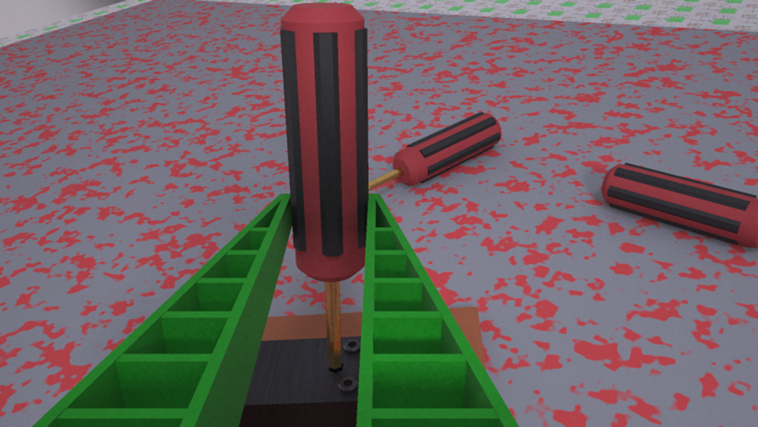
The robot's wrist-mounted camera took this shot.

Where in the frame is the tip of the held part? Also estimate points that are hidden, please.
(335, 365)
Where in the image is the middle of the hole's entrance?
(336, 367)
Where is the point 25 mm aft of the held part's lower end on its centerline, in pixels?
(332, 294)
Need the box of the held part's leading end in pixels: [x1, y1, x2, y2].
[328, 361, 341, 369]
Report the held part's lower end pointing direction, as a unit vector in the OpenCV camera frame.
[0.00, 0.91, 0.41]
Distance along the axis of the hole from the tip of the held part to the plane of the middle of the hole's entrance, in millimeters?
1.6 mm
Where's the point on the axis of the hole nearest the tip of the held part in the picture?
(335, 363)
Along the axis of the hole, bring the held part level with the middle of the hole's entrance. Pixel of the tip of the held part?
(335, 368)
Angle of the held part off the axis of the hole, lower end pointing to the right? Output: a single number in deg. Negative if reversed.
-7
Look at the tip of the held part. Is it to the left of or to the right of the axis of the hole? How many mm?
left, 0.2 mm
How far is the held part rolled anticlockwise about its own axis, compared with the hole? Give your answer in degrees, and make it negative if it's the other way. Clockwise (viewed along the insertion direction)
3
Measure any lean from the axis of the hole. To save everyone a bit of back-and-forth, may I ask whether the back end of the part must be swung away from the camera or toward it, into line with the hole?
Toward
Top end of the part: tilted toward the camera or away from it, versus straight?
Away
